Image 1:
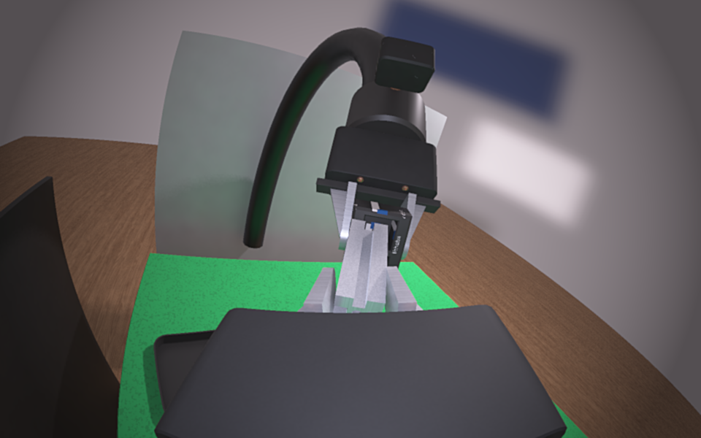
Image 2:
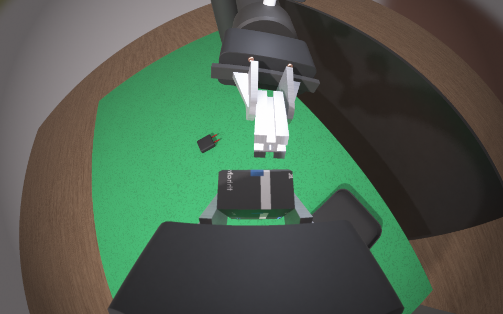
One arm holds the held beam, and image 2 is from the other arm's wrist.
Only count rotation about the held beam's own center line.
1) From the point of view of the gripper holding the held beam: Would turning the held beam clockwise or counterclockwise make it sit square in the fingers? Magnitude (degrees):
Counterclockwise, 9°
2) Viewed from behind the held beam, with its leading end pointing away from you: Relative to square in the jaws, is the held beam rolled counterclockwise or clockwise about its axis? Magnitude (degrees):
Clockwise, 9°
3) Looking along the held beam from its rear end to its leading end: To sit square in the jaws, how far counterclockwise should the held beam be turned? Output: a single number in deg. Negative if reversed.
9
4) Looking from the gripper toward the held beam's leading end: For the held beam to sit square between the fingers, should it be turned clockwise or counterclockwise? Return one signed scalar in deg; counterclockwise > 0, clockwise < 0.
9
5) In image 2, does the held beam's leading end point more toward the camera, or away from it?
Toward
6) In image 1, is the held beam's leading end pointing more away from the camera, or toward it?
Away
